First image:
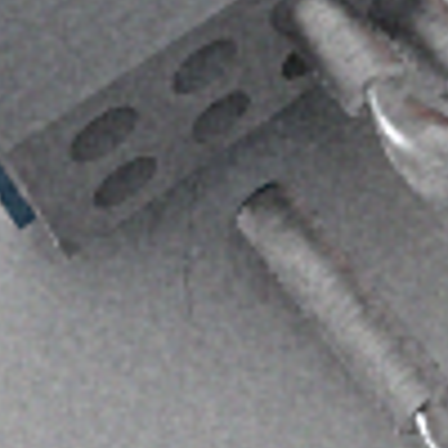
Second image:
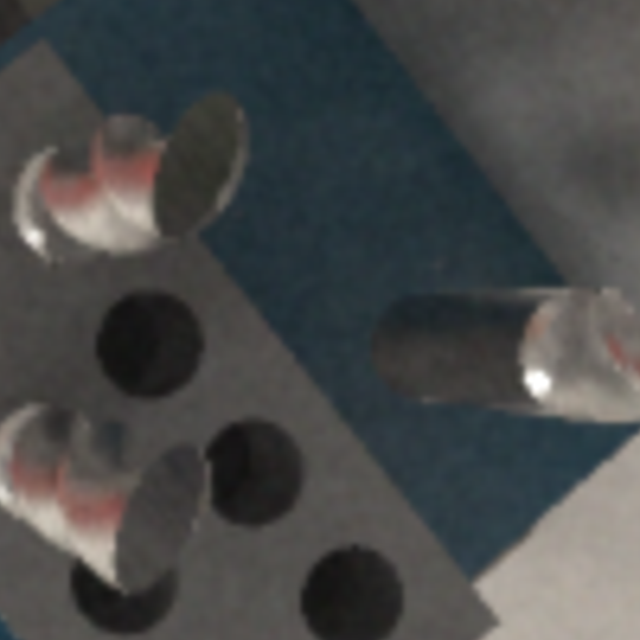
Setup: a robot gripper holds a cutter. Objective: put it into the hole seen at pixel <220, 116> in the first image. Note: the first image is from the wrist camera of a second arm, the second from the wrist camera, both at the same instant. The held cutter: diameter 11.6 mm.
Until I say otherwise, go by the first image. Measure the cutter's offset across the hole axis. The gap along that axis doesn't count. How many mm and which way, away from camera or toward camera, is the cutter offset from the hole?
21.5 mm away from the camera.
